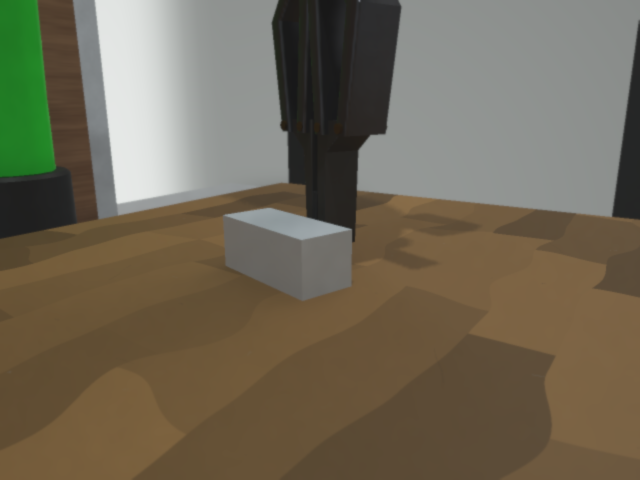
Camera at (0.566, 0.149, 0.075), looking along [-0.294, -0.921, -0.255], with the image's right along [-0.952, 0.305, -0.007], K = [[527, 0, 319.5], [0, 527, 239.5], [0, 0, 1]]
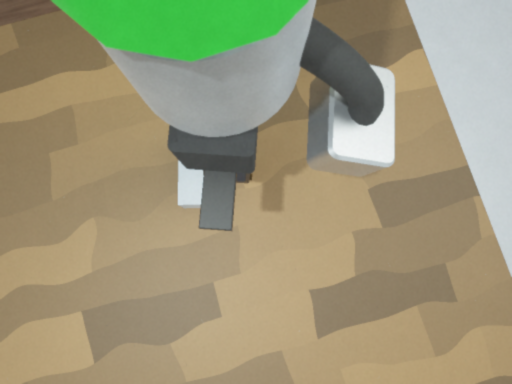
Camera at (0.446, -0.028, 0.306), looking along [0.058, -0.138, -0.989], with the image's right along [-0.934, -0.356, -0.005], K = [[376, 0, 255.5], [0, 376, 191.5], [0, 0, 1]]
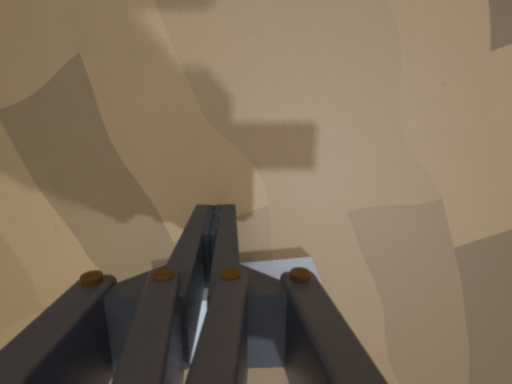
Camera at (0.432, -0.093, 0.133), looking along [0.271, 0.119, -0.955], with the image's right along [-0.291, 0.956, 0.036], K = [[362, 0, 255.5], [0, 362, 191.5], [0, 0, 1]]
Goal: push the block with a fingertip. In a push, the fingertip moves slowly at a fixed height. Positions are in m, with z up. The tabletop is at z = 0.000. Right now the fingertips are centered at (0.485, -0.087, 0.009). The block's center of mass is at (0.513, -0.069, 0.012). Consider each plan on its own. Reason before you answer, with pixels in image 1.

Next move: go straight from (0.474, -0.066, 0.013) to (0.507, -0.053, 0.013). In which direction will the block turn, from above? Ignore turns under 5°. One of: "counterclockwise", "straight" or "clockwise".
Center of mass: (284, 248)
Path: (368, 242) to (307, 256)
Looking along the push, its line passes 0.018 m left of the center of mass.
Pushing on the left turns it clockwise.
Answer: clockwise

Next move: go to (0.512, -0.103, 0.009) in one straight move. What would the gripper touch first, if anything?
Path of the gripper's tip: (331, 241) to (268, 238)
Height above the table: 0.009 m to 0.009 m
After 0.016 m, a finger hits the block at (290, 213).
Answer: The block

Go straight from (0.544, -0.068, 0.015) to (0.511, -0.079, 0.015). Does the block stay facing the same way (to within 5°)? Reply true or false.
Center of mass: (284, 248)
Path: (213, 250) to (282, 237)
Looking along the push, its line passes 0.009 m left of the center of mass.
Pushing on the left turns it clockwise.
Answer: false

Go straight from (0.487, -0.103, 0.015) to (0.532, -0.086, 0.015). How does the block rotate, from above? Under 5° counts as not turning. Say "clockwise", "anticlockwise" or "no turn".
Center of mass: (284, 248)
Path: (316, 222) to (235, 237)
Looking along the push, its line passes 0.022 m right of the center of mass.
Pushing on the right turns it counterclockwise.
Answer: anticlockwise

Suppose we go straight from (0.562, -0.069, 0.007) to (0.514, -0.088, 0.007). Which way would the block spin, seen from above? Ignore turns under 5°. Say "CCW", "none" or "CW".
Center of mass: (284, 248)
Path: (168, 272) to (271, 250)
Looking along the push, its line passes 0.018 m left of the center of mass.
Pushing on the left turns it clockwise.
Answer: CW

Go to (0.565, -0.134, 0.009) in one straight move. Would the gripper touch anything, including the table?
Path of the gripper's tip: (331, 241) to (158, 233)
Height above the table: 0.009 m to 0.009 m
After 0.016 m, a finger hits the block at (290, 213).
Answer: Yes.
